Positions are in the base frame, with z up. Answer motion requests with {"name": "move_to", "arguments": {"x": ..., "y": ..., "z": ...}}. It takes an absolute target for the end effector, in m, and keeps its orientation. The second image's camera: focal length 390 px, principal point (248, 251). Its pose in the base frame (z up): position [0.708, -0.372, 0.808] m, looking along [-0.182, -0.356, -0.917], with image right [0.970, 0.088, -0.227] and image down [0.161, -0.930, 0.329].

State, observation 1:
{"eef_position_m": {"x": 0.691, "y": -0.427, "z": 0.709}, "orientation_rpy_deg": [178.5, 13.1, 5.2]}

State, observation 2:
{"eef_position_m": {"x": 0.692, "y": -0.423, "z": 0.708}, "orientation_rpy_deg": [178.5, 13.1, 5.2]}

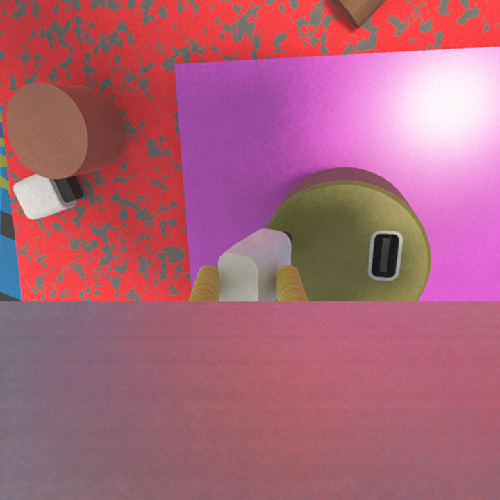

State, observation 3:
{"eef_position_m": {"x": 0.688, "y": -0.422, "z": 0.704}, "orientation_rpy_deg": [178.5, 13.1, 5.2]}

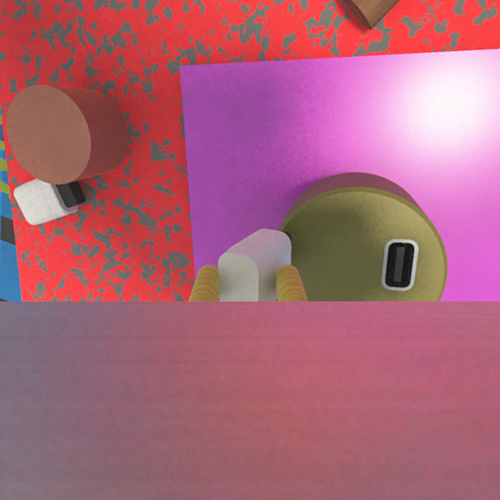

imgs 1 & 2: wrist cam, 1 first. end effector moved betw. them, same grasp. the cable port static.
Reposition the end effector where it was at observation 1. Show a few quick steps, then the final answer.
Now at {"x": 0.688, "y": -0.422, "z": 0.704}
Move by {"x": 0.003, "y": -0.005, "z": 0.005}
x: 0.688 + 0.003 = 0.691
y: -0.422 - 0.005 = -0.427
z: 0.704 + 0.005 = 0.709
=> {"name": "move_to", "arguments": {"x": 0.691, "y": -0.427, "z": 0.709}}

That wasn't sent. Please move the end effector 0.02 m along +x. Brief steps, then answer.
Now at {"x": 0.688, "y": -0.422, "z": 0.704}
Move by {"x": 0.020, "y": 0.000, "z": 0.000}
x: 0.688 + 0.020 = 0.708
y: -0.422 + 0.000 = -0.422
z: 0.704 + 0.000 = 0.704
=> {"name": "move_to", "arguments": {"x": 0.708, "y": -0.422, "z": 0.704}}
